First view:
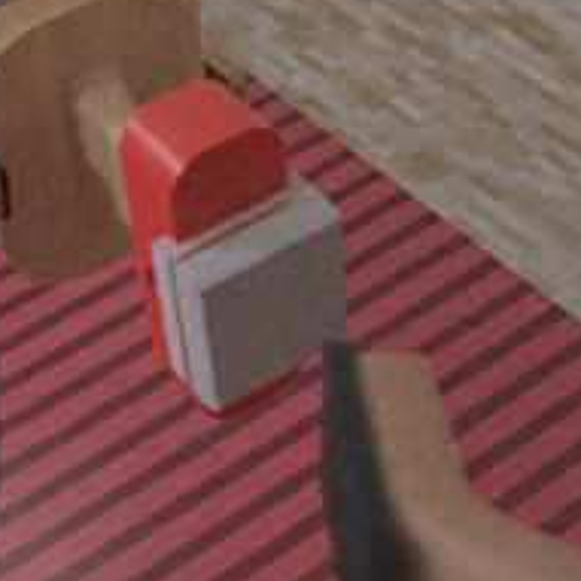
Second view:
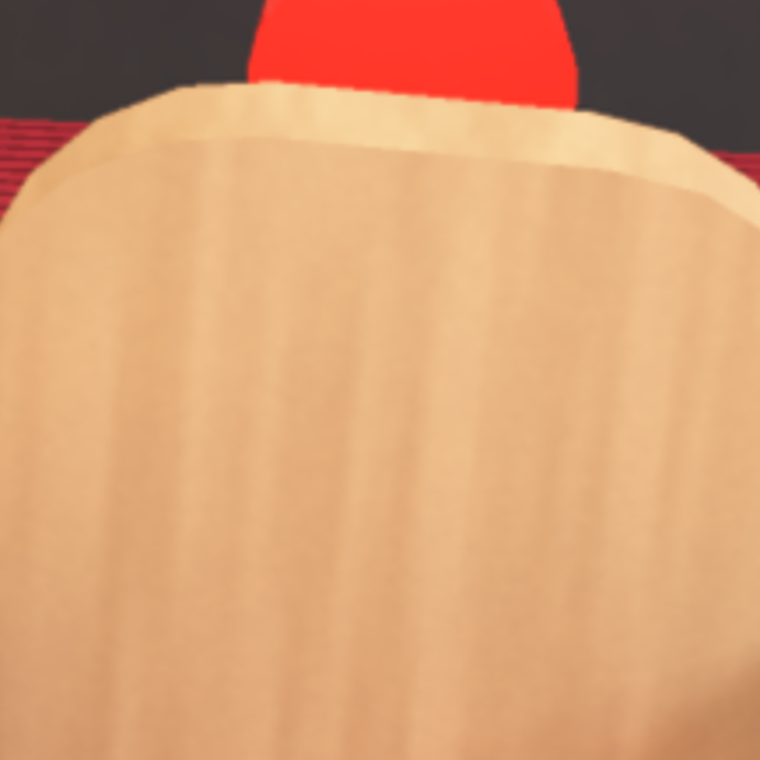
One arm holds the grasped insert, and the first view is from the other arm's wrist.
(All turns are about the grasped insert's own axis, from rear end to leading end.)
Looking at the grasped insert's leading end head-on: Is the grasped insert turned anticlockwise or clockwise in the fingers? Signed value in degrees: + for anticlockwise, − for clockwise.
5
